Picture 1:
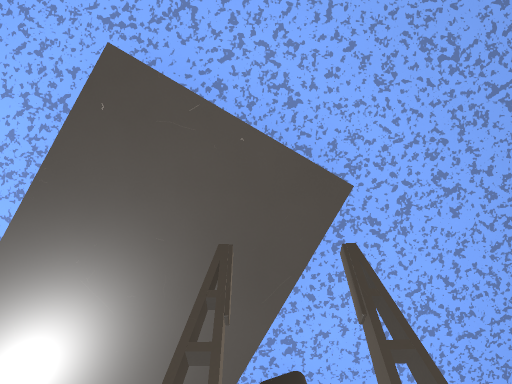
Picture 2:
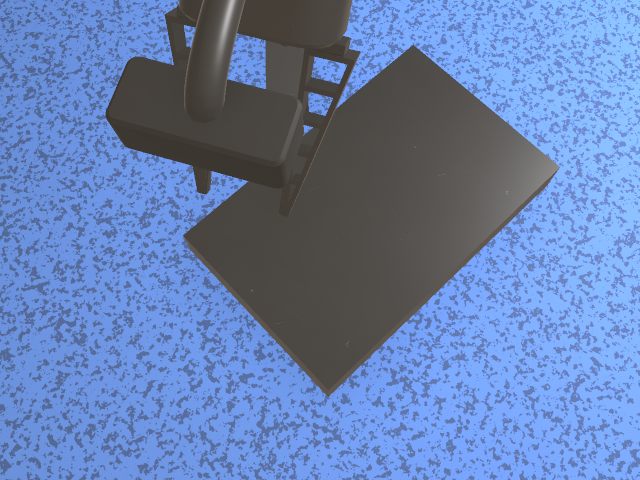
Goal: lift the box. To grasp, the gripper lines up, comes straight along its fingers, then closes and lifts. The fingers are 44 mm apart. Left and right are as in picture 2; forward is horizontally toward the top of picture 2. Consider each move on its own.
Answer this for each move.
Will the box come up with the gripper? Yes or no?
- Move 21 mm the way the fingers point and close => No
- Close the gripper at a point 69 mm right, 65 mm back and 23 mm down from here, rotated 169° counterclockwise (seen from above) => No
